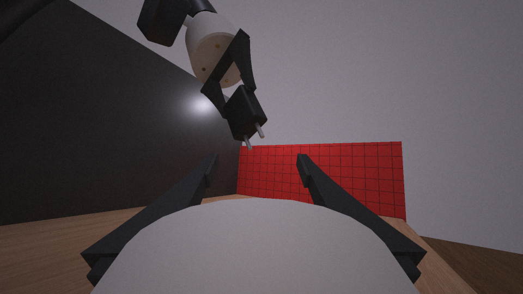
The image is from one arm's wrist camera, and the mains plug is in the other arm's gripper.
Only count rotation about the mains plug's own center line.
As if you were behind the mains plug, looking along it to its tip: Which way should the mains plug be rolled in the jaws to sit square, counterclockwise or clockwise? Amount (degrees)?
counterclockwise, 2°
